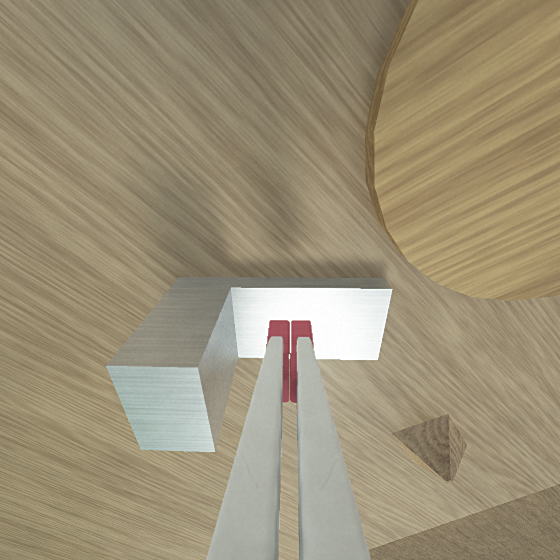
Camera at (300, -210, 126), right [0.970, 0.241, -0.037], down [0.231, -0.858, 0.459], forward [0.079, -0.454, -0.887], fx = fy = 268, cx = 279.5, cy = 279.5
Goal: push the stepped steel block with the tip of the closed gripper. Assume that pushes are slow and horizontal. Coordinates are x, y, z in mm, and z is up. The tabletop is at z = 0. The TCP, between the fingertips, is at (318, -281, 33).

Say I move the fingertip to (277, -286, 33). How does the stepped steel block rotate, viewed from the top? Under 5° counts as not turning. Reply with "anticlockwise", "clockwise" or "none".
anticlockwise

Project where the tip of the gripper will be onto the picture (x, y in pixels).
(194, 319)

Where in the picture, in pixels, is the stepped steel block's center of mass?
(234, 340)
